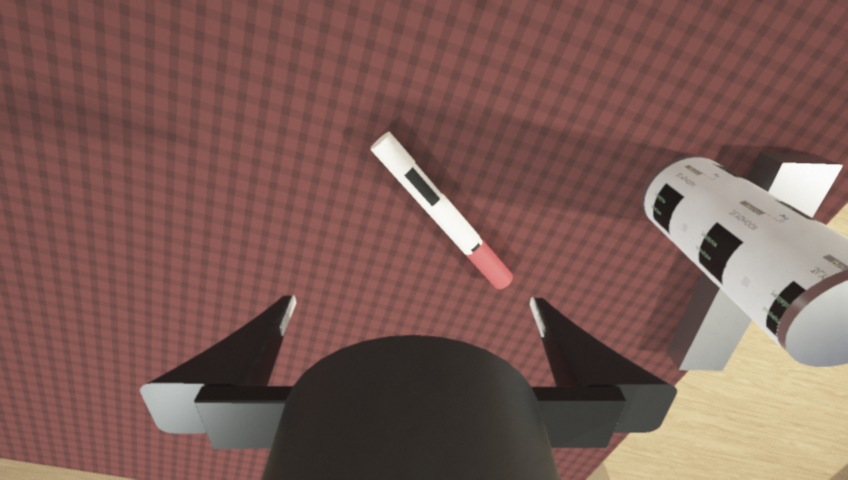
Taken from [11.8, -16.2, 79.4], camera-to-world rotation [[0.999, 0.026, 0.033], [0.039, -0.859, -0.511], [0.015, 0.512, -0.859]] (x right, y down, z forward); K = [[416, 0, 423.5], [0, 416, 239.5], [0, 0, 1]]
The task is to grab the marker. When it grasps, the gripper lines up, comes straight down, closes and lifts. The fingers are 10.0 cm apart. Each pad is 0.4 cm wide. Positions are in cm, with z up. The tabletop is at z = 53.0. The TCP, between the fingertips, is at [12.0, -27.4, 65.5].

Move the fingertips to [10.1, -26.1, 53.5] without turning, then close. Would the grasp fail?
Yes

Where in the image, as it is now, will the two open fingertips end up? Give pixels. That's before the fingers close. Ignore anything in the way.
[309, 165] and [462, 167]

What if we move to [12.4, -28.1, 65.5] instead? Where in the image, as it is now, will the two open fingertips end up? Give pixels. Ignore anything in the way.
[305, 310] and [536, 312]

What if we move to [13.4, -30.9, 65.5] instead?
[334, 357] and [547, 358]
